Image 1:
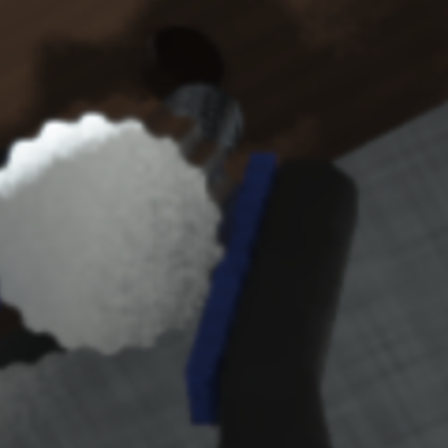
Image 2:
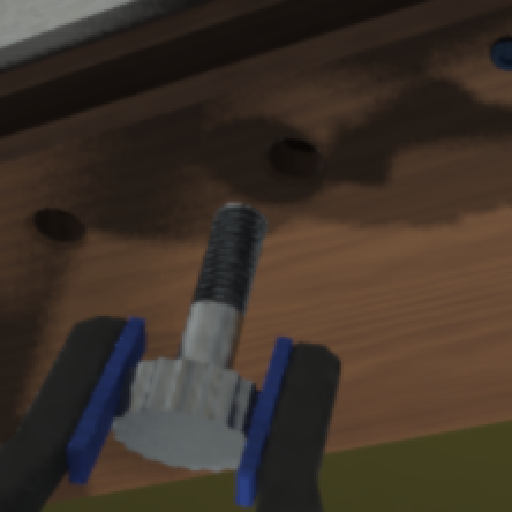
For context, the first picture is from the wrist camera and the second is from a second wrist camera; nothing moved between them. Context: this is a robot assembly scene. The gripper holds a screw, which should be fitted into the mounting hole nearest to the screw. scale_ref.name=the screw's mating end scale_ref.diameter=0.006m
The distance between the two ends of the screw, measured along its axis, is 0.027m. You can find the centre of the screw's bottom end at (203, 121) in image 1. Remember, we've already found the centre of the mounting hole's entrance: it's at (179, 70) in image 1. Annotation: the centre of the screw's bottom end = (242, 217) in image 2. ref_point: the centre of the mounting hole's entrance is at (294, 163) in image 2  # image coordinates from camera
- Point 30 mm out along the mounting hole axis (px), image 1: (62, 245)
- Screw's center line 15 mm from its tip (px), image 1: (150, 180)
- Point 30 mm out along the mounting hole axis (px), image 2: (238, 376)
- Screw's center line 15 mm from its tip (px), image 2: (211, 336)
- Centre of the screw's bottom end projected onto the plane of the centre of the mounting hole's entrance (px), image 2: (259, 157)
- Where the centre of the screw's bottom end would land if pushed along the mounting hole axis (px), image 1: (231, 73)
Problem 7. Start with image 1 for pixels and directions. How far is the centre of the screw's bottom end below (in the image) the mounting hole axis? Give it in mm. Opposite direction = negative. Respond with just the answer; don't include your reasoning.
0
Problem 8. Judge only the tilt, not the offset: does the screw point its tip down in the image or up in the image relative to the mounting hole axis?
Down
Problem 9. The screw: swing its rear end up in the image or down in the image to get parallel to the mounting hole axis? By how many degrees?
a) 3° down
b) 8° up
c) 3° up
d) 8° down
d
